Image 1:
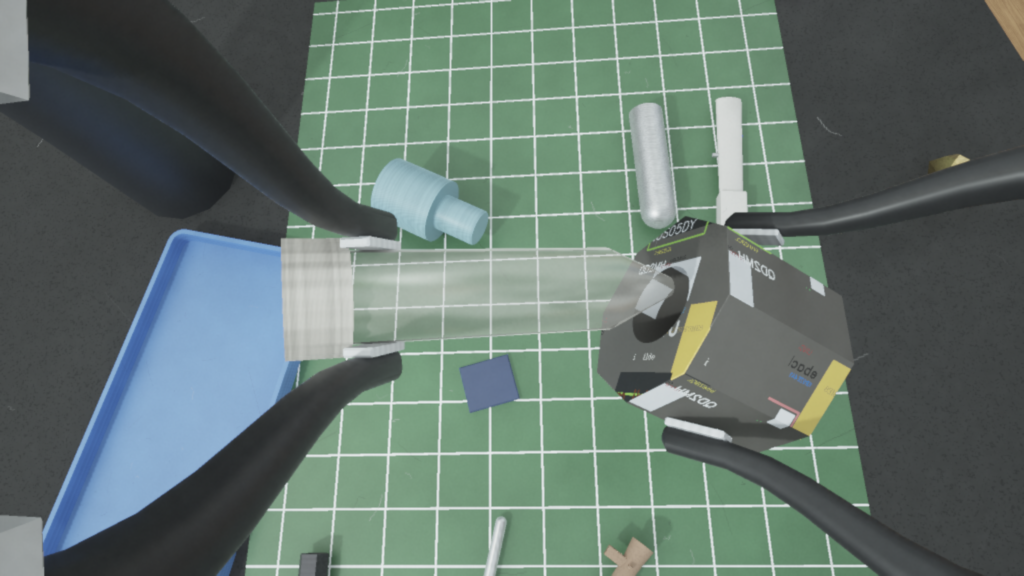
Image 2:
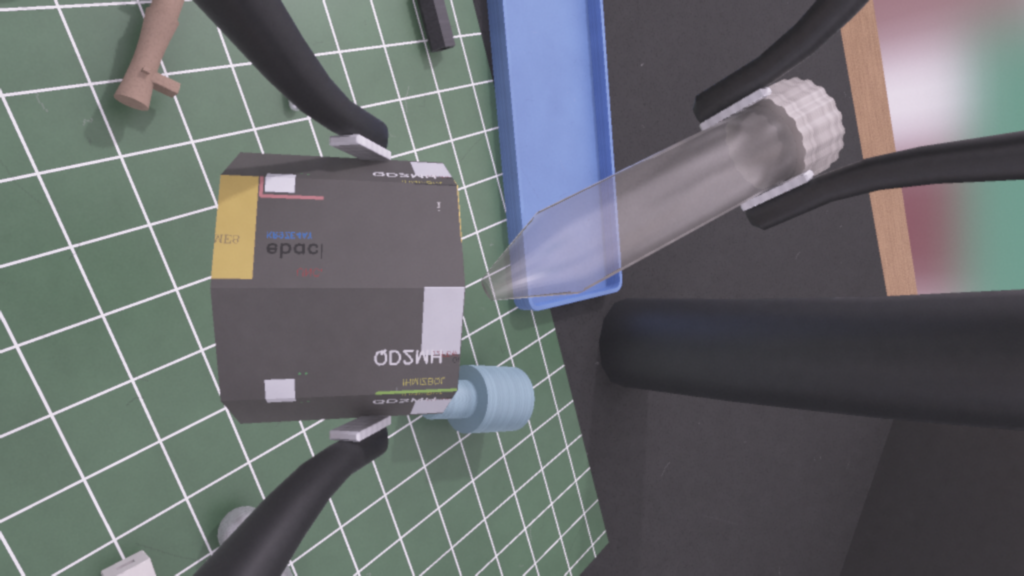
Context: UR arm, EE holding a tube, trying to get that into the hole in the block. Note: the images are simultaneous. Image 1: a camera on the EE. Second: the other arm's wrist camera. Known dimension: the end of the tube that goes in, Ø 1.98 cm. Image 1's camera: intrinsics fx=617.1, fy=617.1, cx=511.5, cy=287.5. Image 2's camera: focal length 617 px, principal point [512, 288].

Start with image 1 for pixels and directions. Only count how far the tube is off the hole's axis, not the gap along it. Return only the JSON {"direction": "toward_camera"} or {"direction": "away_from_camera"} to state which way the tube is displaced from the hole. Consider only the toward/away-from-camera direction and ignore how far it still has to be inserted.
{"direction": "toward_camera"}
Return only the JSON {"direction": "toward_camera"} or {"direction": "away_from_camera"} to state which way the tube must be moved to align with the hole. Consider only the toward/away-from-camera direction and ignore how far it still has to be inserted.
{"direction": "away_from_camera"}
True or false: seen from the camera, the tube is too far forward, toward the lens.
True
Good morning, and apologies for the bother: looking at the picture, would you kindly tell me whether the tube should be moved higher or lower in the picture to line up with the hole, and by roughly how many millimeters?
Lower, by 5.2 mm
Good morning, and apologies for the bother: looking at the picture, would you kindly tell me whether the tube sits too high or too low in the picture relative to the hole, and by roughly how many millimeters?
Too high, by 5.2 mm
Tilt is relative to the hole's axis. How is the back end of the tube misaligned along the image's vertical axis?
Tilted down
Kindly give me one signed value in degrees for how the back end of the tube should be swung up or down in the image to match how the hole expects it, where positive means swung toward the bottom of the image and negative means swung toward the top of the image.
-26°
